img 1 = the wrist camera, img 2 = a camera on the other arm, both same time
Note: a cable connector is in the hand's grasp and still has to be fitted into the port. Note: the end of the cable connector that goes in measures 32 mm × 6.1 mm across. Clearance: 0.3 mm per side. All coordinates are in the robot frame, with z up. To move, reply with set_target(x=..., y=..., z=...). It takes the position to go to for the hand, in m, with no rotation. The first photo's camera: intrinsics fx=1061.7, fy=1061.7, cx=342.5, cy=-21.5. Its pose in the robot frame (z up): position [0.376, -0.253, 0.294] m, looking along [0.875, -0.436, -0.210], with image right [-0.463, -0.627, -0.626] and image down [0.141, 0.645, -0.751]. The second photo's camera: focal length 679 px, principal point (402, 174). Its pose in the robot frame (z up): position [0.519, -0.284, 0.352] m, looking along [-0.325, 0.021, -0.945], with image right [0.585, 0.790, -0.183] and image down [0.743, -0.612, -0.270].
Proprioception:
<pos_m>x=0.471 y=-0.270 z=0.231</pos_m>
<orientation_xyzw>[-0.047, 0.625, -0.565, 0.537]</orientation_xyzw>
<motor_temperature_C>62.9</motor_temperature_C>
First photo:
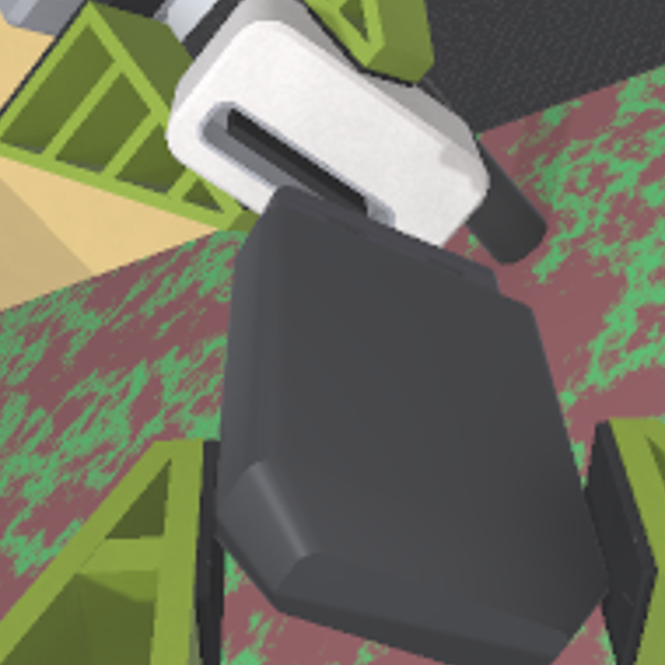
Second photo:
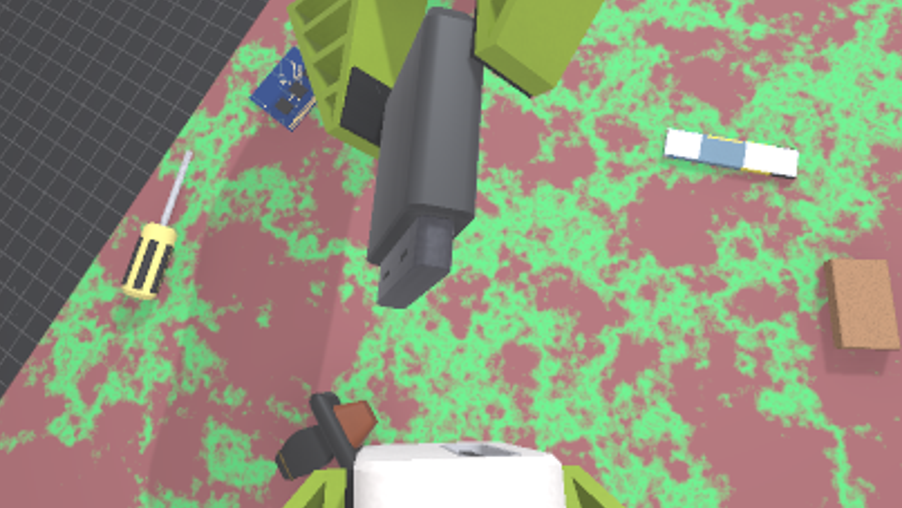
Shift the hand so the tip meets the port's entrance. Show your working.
Now at x=0.471 y=-0.270 z=0.231
Move by x=0.026 y=-0.006 z=0.005
x: 0.471 + 0.026 = 0.497
y: -0.270 - 0.006 = -0.276
z: 0.231 + 0.005 = 0.236
Answer: set_target(x=0.497, y=-0.276, z=0.236)

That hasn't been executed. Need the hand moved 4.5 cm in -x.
set_target(x=0.426, y=-0.270, z=0.231)
